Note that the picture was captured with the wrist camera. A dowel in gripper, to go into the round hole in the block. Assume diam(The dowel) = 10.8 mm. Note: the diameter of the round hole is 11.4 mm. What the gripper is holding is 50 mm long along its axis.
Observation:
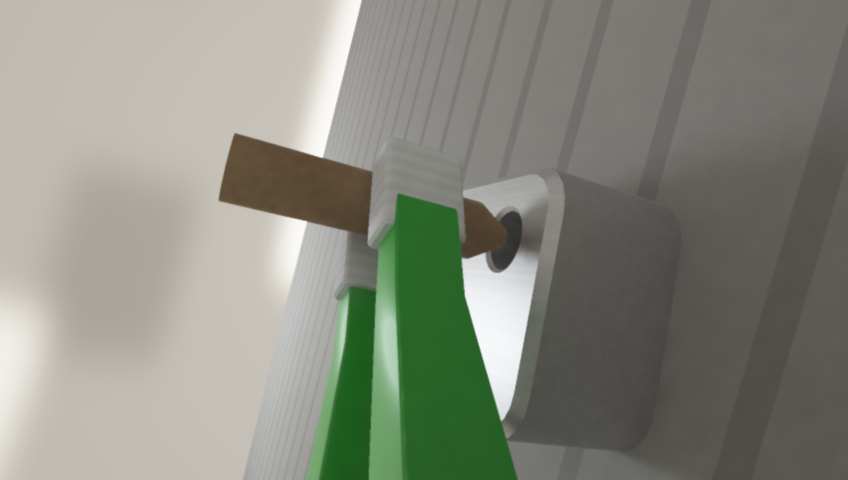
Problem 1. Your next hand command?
It's lined up and straight, so guide it straight in.
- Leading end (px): (502, 238)
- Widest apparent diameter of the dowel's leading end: 18 px
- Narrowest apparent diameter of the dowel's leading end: 9 px
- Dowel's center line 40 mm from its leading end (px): (288, 183)
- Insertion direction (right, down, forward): [0.91, 0.22, 0.34]
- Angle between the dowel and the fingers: 90°
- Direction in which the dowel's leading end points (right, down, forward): [0.91, 0.22, 0.34]
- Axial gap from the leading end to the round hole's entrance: 0.2 mm
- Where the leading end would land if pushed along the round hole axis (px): (503, 238)
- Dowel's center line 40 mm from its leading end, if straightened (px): (288, 183)
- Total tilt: 0°
